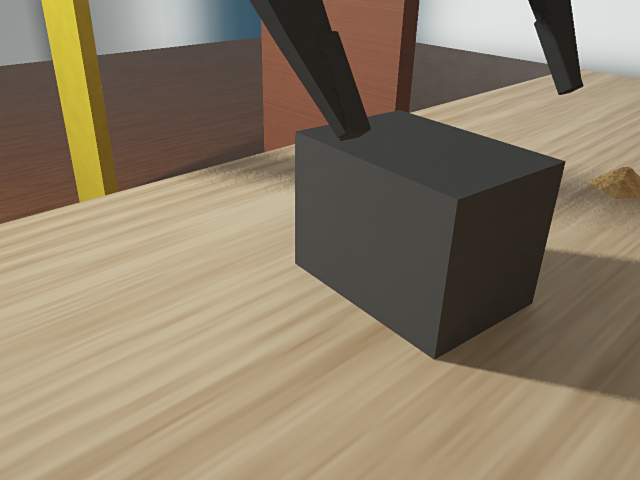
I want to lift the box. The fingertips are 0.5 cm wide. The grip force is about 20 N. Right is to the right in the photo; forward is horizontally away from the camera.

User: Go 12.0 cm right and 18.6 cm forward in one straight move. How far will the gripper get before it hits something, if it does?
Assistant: All the way
